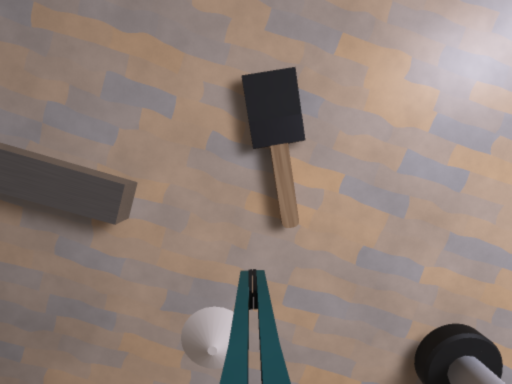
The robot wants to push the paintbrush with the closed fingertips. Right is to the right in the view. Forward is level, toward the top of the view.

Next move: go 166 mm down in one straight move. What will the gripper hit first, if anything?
The table
